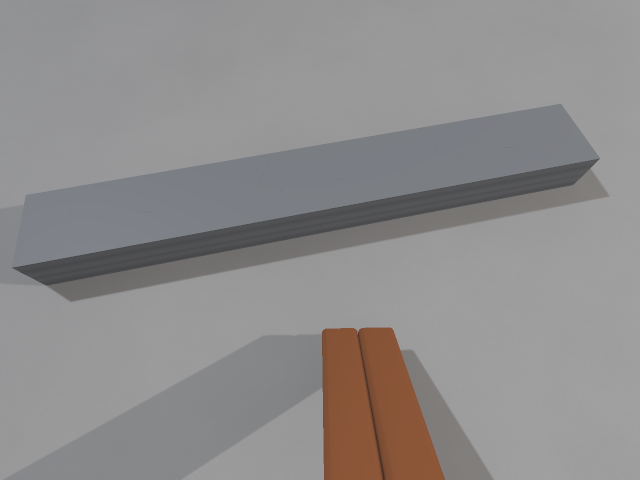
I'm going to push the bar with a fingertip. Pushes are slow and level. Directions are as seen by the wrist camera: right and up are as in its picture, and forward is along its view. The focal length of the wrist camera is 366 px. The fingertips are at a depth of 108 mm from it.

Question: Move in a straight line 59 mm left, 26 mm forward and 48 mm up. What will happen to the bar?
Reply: It slides, and turns clockwise by about 15° (seen from above).

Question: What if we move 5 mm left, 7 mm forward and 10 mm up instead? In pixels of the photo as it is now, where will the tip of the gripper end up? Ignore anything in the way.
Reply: (337, 305)

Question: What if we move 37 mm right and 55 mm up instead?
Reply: (482, 156)

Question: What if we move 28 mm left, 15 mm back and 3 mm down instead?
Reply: (253, 370)

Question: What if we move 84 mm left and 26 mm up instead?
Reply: (74, 253)
